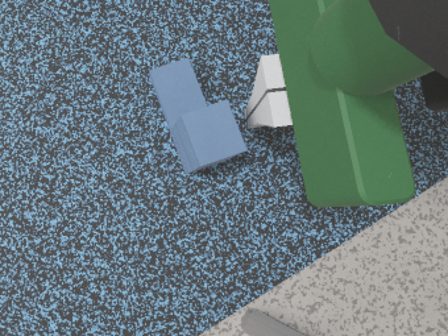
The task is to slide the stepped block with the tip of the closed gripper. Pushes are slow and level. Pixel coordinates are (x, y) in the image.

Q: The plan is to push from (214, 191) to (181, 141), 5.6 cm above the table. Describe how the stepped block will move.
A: It slides, and turns clockwise by about 30° (seen from above).

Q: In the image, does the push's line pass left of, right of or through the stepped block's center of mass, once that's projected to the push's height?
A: Left of it

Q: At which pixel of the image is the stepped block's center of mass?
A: (199, 130)
